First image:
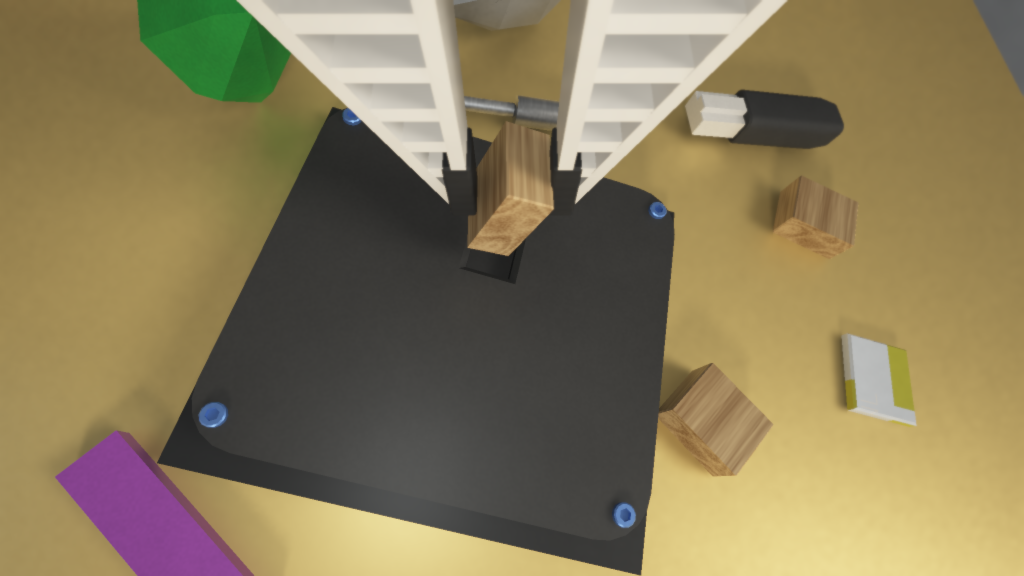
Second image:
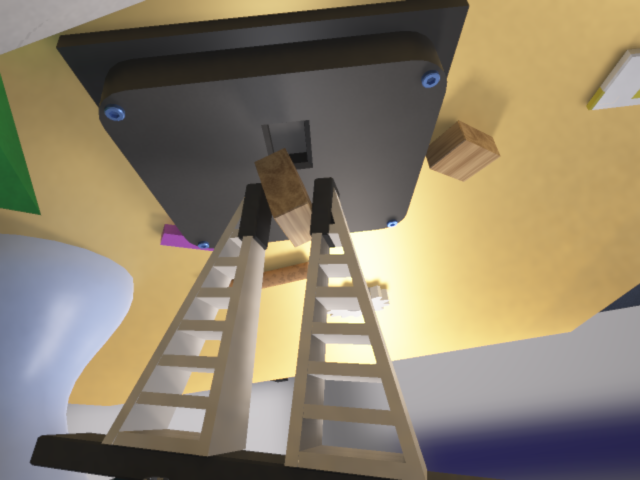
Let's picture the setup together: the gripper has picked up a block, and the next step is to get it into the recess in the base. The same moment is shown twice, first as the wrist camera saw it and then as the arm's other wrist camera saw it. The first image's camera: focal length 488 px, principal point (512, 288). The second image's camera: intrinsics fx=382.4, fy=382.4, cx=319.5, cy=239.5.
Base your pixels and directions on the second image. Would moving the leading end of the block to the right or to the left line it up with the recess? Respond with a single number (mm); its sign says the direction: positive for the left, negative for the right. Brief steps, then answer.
Leading end at (280, 172), recess at (289, 148)
Gap along the axis ≈ 8.1 mm
Pushed straight in, it lands at (278, 151)
Its miss has a component of 11.1 px to the left
Scale that way ≈ 3.37 px/mm
Offset = 11.1 / 3.37 = 3.3 mm
Final answer: -3.3
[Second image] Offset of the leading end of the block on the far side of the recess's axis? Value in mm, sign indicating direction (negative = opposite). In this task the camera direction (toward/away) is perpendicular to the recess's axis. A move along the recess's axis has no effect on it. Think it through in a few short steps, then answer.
The second image: leading end at (280, 172), recess at (289, 148)
The first image: leading end at (488, 218), recess at (497, 236)
Let g be the gap along the axis, d the offset away from the second image's camera, and s the offset to the right in the second image
s ≈ -3.3 mm
In the second image it looks 6.7 mm out along the axis: 0.75 g + 0.66 d + 0.01 s = 6.7
In the first image it looks 3.1 mm out along the axis: 0.49 g - 0.87 d + 0.01 s = 3.1
Solving: g = 8.1 mm, d = 1.0 mm
Final answer: 1.0
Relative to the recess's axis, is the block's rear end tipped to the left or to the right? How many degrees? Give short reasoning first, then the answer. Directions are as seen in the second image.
Leading end at (280, 172)
20 mm back along its center line: (300, 226)
If it were straight, that would be at (284, 233)
The difference has a component of 16.6 px to the right
At about 3.82 px/mm, that's 16.6 / 3.82 = 4.3 mm
Its rear end leans asin(4.3 / 20) = 12° that way, so its leading end points to the left
Final answer: 12° right
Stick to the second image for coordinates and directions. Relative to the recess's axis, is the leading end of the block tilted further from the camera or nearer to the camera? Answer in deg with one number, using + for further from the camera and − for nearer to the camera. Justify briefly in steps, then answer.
If it were straight, the block would be seen about 52° from end-on
It's seen about 47° from end-on
Its rear end leans 52 - 47 = 5° nearer to the camera, so its leading end points further from the camera
Final answer: 5
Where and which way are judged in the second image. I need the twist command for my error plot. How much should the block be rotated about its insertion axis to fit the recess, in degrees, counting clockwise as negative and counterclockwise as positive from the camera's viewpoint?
-13°
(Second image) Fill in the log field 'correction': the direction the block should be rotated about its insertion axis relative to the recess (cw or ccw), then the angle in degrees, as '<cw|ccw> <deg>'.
cw 13
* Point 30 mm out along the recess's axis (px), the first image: (525, 157)
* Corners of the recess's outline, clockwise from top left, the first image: (485, 199), (526, 211), (510, 276), (466, 264)
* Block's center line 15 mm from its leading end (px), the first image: (517, 179)
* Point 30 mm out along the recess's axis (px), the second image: (297, 236)
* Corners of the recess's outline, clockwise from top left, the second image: (267, 128), (304, 124), (308, 165), (275, 169)
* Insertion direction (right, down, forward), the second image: [-0.11, -0.88, 0.46]
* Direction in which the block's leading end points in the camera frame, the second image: [-0.33, -0.79, 0.52]
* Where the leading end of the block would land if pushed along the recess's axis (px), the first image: (482, 235)
